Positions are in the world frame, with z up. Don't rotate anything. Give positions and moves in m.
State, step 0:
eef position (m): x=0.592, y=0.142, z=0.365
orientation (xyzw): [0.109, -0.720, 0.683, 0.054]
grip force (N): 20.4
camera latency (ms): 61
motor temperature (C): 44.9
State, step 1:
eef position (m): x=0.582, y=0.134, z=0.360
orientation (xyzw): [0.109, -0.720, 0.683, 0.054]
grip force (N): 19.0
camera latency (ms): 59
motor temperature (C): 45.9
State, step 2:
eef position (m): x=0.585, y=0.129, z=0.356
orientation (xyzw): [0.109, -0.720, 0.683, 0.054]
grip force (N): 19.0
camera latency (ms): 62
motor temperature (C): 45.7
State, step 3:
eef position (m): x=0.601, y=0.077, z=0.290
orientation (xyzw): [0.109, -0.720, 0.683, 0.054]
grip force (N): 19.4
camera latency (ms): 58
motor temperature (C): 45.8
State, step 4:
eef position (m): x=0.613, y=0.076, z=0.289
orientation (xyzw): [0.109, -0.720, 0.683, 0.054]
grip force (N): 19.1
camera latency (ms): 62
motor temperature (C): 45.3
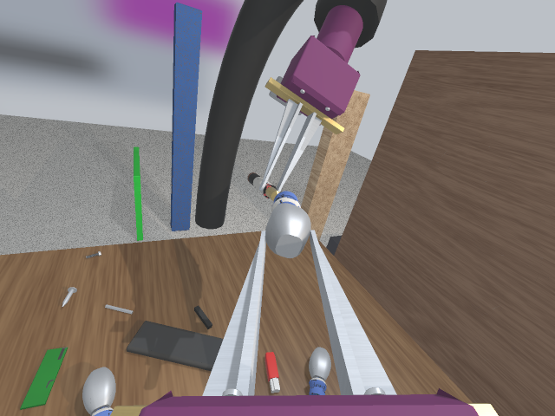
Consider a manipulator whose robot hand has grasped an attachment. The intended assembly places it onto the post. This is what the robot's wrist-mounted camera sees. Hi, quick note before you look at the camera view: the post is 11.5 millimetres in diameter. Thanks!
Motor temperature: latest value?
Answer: 45.3 C
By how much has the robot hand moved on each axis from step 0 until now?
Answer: x=0.021, y=-0.066, z=-0.076
